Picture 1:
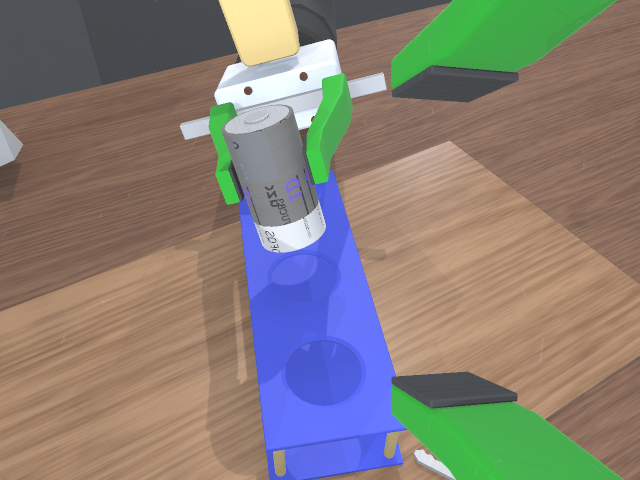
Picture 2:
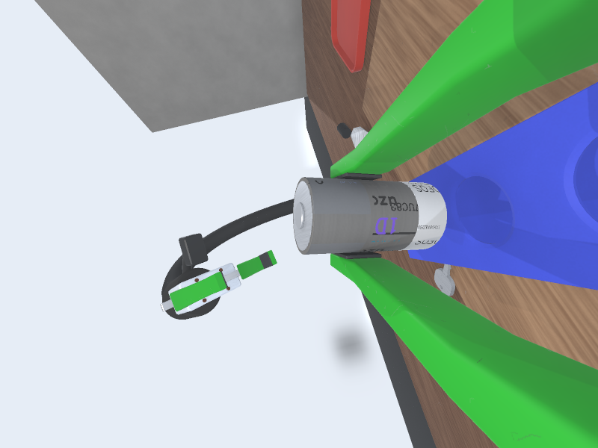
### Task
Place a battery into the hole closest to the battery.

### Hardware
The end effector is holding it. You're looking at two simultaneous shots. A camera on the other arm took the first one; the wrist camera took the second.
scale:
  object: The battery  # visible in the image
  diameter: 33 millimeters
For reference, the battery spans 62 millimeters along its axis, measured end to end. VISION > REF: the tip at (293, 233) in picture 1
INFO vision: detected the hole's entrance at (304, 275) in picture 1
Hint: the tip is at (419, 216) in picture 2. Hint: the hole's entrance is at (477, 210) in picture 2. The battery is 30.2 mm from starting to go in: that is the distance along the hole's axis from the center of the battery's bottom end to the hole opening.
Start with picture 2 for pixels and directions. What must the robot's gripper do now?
Tilt the battery's back end 11.4° toward the bottom of the picture and 15.8° away from the viewer, pivoting on its tip. Move the battery 4.6 mm toward the bottom of the picture and 1.5 mm away from the viewer. Then push it straight in.
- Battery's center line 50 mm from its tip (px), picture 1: (264, 141)
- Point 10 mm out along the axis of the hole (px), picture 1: (303, 262)
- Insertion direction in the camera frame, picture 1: [-0.01, 0.72, 0.70]
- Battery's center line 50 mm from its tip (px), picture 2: (325, 215)
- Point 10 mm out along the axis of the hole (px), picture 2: (458, 215)
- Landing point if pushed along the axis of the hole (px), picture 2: (476, 201)
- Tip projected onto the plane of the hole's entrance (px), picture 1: (295, 275)

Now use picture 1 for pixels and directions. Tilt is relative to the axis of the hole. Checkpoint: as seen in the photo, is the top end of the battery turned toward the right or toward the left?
left

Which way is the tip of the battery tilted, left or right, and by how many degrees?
Right, 14.0 degrees

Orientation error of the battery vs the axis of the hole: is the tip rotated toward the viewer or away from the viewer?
Toward

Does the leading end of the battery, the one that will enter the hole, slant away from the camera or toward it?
toward

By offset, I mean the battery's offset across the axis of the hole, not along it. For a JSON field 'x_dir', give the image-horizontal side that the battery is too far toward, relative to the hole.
left

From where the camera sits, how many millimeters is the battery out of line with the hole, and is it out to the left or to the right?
4.8 mm, to the left
